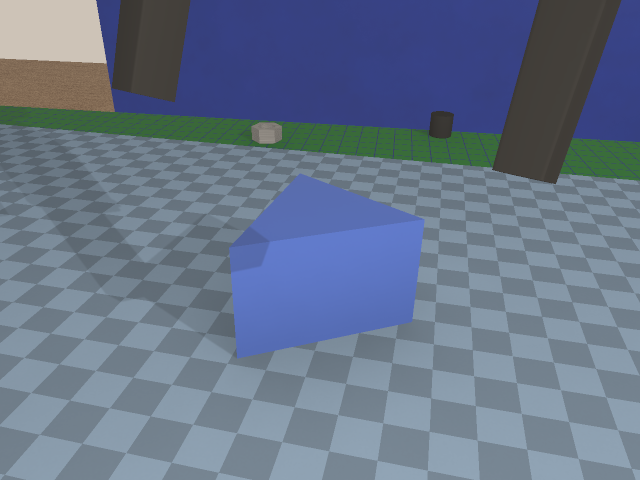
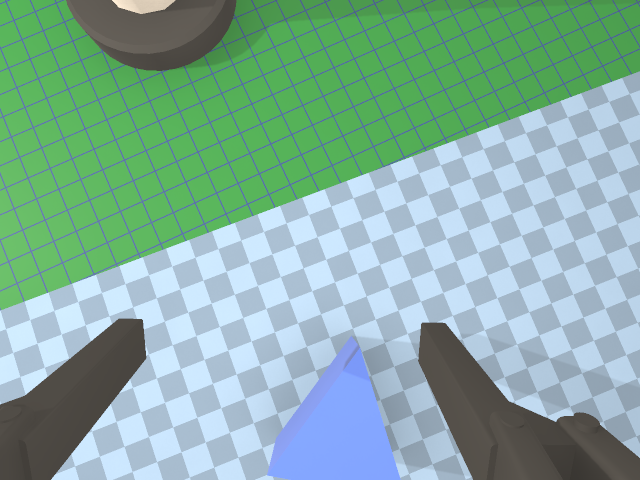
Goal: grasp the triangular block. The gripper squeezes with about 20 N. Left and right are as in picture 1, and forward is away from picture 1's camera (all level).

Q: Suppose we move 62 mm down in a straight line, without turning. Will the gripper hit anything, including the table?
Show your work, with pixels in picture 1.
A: Path of the gripper's tip: [293, 127] to [295, 353]
Height above the table: 85 mm to 23 mm
Nothing is in the way.
Answer: No.
